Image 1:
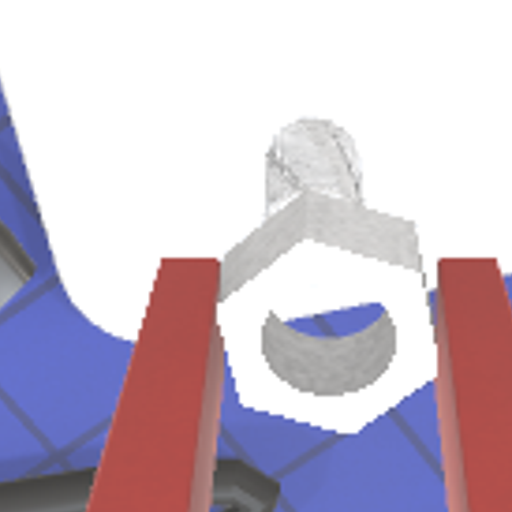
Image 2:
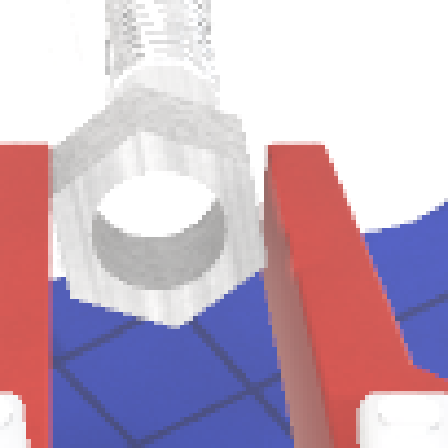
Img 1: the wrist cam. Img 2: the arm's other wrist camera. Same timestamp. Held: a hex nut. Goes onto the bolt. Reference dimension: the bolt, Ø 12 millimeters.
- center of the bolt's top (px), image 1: (315, 239)
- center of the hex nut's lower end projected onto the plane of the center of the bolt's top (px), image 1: (326, 237)
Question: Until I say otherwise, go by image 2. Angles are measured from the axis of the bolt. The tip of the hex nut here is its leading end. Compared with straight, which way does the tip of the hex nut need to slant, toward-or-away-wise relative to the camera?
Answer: Toward the camera
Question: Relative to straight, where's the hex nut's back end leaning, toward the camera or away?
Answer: It's leaning toward the camera.
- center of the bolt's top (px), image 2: (162, 106)
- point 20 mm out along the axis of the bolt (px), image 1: (318, 315)
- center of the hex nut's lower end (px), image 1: (329, 284)
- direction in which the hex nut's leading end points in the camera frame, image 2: [0.00, -0.52, 0.85]
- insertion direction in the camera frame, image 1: [-0.02, -0.36, 0.93]
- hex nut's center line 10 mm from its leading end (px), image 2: (159, 231)
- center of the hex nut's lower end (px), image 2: (153, 181)
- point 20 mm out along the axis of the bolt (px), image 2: (167, 224)
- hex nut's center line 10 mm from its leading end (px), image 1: (329, 339)
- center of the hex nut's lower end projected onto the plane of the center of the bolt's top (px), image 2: (151, 107)
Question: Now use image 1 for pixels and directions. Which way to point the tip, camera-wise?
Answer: Away from the camera.
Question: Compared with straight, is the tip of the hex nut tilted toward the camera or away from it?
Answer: The tip is tilted 8.4° toward the camera.
